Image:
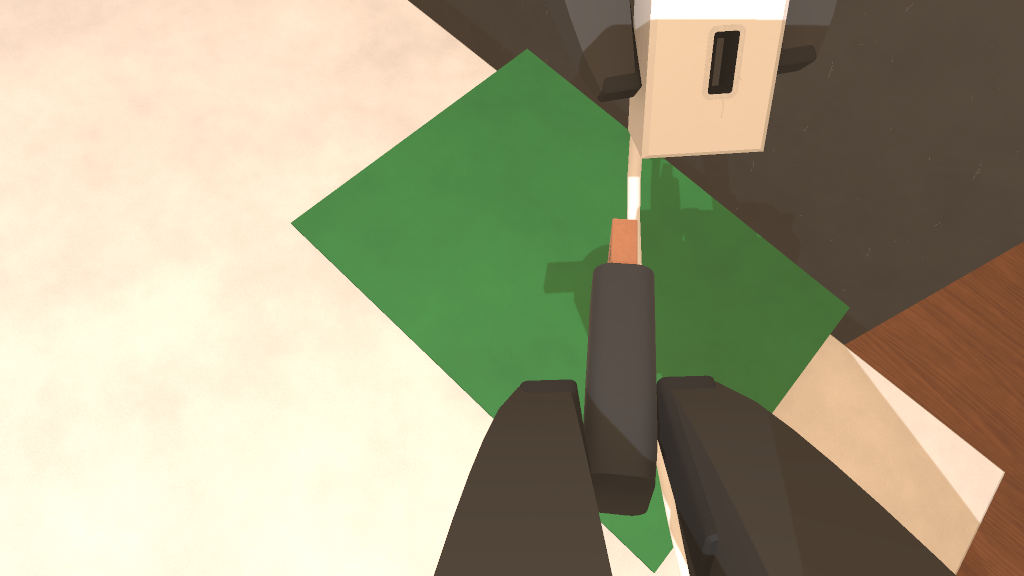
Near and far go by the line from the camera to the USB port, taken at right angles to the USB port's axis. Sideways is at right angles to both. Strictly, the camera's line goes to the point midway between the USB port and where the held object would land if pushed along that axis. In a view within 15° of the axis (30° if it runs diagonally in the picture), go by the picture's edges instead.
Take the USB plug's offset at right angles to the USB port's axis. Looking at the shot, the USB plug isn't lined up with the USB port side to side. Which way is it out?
Left
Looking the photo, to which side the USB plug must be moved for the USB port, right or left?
Right
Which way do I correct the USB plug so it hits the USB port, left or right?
right
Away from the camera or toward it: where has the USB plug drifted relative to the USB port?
Away from it
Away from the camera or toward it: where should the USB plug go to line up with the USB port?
Toward it
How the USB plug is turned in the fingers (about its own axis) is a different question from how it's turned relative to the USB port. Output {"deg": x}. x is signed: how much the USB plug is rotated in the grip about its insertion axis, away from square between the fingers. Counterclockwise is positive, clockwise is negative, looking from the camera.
{"deg": 2}
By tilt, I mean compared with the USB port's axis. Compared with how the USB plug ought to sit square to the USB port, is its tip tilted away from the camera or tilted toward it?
Toward it
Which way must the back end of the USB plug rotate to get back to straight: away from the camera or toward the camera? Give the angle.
Toward the camera, 9°
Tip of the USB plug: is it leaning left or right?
Right.
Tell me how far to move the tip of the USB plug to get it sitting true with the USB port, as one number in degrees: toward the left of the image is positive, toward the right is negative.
16°
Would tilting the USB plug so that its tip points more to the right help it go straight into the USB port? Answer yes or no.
no
